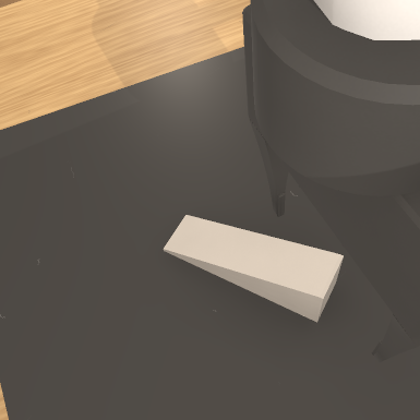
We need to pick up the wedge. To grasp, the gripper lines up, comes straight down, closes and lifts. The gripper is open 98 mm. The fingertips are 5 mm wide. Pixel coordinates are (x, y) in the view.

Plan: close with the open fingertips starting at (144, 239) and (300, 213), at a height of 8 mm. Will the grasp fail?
Yes
